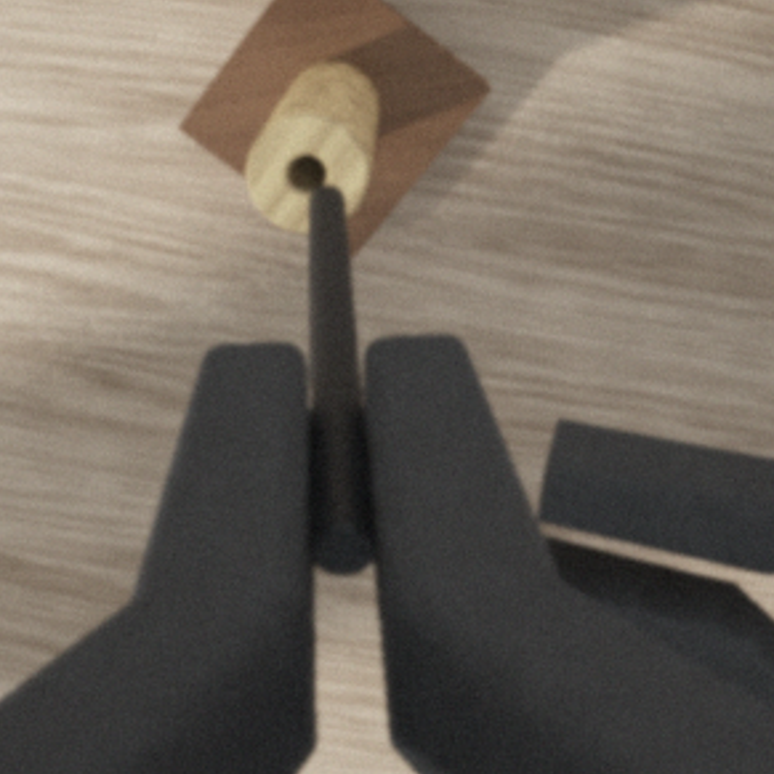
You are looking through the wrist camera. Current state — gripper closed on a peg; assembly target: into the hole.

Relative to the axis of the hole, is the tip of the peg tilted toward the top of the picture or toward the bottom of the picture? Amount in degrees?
Up, 4.9°

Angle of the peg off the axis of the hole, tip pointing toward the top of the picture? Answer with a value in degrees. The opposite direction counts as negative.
4.9

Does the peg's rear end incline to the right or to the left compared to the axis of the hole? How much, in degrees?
Right, 4.9°

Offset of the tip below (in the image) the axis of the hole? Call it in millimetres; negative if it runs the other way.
0.7

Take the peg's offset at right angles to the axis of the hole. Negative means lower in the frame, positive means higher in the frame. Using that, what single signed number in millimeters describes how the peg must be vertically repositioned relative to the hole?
+0.7 mm
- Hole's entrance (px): [307, 174]
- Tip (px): [327, 200]
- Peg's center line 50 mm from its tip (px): [336, 410]
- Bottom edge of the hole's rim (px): [307, 193]
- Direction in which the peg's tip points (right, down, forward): [-0.04, -0.45, 0.89]

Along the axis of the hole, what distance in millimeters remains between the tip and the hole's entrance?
Unclear when looking along the axis: about 7 to 23 mm. A look from the side would settle it.
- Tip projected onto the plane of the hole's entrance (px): [332, 179]
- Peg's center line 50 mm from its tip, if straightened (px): [282, 364]
